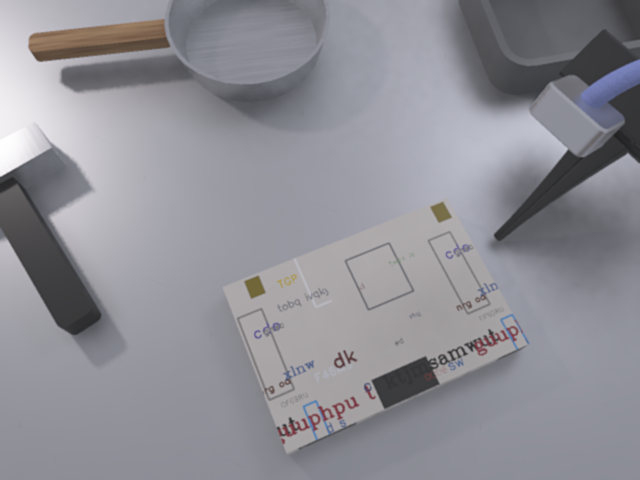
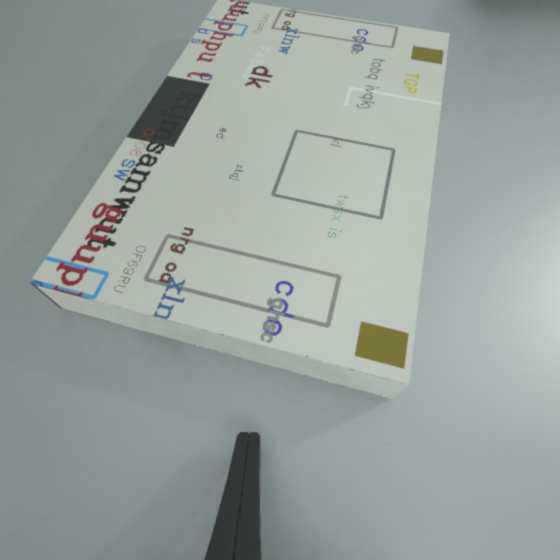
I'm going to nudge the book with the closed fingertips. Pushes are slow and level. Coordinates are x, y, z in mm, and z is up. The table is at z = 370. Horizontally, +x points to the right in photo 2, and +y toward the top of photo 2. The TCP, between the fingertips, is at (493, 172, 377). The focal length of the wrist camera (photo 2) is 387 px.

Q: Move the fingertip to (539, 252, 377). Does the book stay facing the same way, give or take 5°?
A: No.

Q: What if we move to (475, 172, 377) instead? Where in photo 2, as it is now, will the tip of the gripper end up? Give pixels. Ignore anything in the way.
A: (197, 437)

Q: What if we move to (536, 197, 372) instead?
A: (368, 366)
